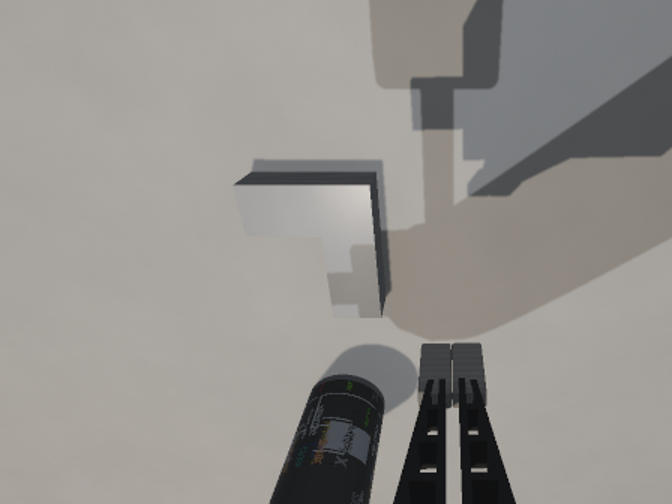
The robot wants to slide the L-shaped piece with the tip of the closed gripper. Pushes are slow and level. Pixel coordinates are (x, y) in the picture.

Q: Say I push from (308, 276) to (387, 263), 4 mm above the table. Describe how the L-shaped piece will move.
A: It slides, and turns counterclockwise by about 45° (seen from above).

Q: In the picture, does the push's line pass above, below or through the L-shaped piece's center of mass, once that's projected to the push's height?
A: Below it

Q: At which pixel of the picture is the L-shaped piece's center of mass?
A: (332, 234)

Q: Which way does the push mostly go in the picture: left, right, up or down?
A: right
